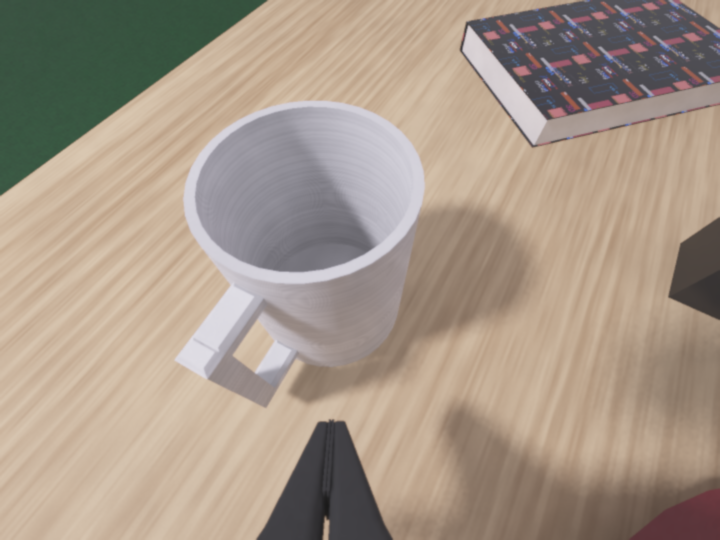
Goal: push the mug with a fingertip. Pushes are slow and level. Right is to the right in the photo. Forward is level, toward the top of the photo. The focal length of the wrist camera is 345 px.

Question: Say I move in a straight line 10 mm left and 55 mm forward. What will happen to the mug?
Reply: It slides along with almost no turn.

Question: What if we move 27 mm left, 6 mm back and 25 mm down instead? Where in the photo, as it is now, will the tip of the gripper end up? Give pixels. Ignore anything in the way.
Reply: (263, 456)

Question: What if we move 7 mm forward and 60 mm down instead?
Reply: (343, 423)

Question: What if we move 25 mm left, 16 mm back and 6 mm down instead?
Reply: (252, 493)

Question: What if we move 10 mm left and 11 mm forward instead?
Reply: (302, 395)

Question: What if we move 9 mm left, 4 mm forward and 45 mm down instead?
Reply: (320, 429)

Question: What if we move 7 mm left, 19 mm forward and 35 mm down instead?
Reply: (325, 388)

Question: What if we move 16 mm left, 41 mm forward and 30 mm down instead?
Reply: (306, 335)

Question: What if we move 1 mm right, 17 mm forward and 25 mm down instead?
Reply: (342, 390)
